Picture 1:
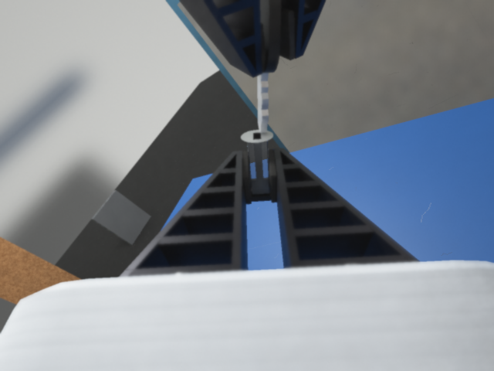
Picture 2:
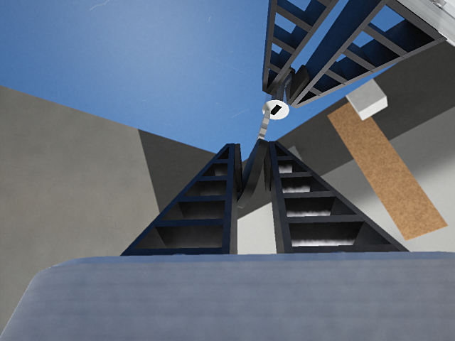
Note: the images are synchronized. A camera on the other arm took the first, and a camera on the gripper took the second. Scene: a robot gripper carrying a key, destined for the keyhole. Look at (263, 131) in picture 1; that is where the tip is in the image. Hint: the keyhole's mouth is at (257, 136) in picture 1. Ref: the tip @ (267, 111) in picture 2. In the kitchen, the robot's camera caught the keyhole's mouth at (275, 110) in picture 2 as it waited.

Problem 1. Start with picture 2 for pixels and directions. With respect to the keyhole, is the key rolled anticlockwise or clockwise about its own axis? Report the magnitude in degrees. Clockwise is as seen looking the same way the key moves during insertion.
anticlockwise, 13°
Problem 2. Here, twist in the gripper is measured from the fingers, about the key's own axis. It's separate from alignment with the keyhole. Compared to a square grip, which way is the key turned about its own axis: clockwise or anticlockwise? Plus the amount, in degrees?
clockwise, 17°
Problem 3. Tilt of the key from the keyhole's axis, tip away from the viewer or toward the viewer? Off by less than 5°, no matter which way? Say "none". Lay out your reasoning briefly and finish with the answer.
If it were straight, the key would be seen about 45° from end-on
It's seen about 48° from end-on
Its rear end leans 48 - 45 = 3° away from the viewer, so its tip points toward the viewer
Final answer: none
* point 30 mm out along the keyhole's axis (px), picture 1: (251, 50)
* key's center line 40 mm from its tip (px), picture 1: (263, 11)
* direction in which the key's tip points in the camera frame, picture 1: [0.03, 0.89, 0.45]
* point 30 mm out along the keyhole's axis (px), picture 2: (267, 161)
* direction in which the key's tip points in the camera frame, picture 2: [0.28, -0.84, 0.47]
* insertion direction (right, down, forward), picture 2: [0.20, -0.83, 0.53]
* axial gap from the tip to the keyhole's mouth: 0.5 mm
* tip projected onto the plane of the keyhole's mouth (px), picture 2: (268, 111)
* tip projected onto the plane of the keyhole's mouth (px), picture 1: (263, 133)
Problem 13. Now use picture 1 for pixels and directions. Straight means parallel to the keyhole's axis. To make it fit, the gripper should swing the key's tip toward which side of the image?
Right
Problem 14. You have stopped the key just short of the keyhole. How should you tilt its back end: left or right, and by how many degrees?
Left, 3°
